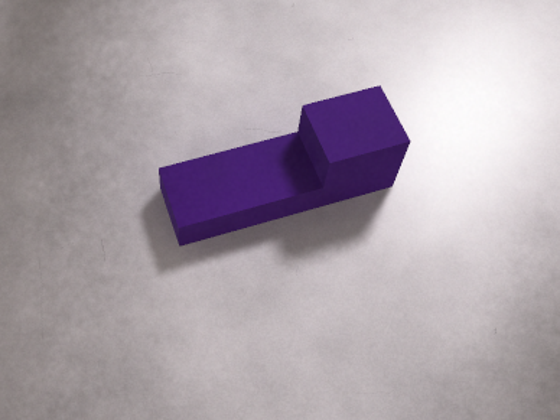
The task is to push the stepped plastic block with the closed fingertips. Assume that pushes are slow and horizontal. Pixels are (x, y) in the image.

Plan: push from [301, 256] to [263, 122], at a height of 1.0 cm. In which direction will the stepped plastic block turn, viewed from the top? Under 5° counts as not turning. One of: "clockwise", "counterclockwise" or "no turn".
clockwise
